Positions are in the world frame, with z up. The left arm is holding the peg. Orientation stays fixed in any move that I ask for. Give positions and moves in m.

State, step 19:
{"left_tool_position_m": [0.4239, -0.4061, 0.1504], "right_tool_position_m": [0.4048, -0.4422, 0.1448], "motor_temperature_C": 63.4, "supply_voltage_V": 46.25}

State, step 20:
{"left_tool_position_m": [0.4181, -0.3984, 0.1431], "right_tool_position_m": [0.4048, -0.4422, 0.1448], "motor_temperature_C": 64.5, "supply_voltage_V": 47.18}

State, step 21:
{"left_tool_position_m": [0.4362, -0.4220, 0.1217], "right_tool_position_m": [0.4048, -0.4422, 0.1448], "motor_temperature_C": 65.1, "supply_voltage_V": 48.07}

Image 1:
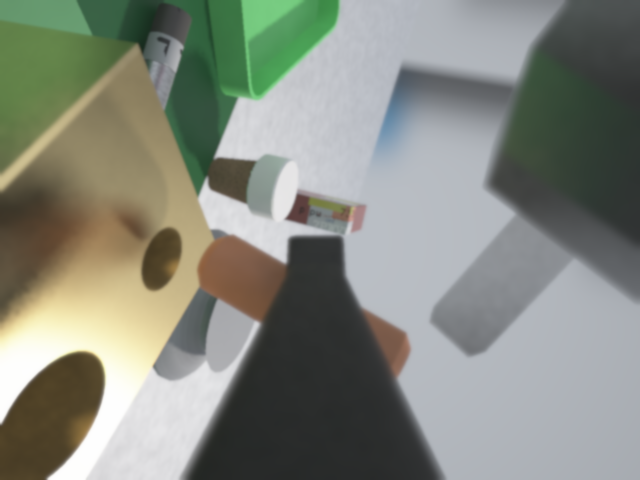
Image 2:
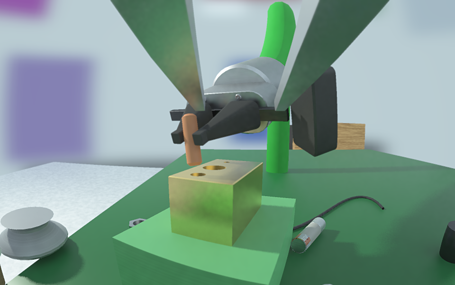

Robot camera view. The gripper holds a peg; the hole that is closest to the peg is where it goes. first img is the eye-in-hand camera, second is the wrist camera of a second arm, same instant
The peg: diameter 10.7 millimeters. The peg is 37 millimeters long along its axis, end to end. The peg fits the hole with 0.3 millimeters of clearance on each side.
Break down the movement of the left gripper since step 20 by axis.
[0.0181, -0.0236, -0.0214]
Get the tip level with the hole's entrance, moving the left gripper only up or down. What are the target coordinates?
[0.4362, -0.4220, 0.1146]
